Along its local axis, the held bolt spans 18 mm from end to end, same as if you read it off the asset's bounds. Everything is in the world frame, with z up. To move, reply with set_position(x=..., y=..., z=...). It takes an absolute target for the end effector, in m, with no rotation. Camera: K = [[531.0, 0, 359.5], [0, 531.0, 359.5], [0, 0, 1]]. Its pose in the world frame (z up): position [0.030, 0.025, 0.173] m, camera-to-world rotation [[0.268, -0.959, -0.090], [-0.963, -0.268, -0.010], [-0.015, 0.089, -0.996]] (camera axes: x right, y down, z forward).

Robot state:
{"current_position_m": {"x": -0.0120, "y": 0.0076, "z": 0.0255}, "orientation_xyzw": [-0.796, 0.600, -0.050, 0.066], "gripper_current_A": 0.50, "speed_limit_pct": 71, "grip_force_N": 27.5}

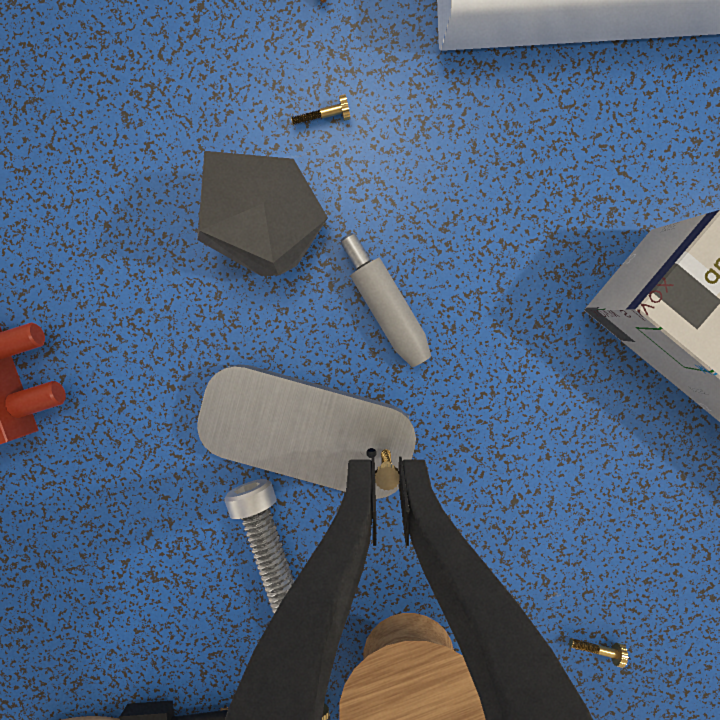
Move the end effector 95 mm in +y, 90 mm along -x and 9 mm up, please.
set_position(x=-0.1020, y=0.1026, z=0.0345)
